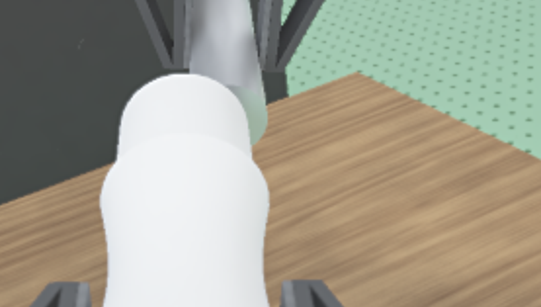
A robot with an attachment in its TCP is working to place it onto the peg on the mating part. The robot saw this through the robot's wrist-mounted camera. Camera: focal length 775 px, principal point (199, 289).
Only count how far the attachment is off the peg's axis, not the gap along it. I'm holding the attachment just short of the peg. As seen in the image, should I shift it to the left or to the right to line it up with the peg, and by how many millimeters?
To the right, 6.8 mm
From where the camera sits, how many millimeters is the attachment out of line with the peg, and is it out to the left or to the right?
6.8 mm, to the left
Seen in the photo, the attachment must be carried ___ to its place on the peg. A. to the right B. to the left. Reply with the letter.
A
